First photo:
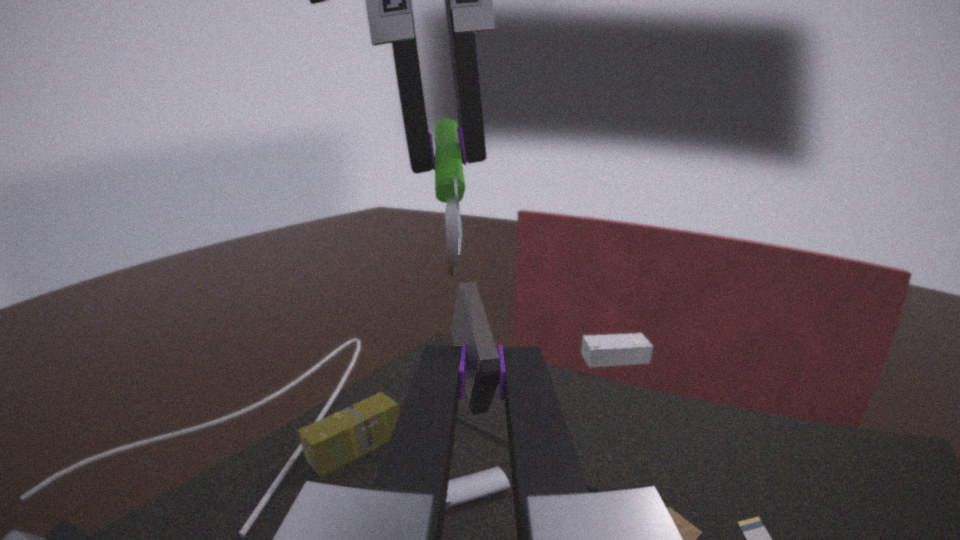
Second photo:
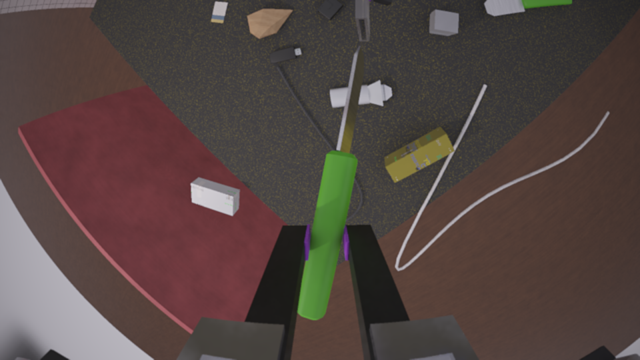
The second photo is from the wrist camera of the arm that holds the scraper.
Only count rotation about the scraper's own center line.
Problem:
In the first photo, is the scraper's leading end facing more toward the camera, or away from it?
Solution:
Toward
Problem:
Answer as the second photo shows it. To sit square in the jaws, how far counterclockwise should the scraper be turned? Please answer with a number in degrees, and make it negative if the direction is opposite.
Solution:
-15.7
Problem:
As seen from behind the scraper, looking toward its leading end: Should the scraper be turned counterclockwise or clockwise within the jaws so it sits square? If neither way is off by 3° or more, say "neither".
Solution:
Clockwise
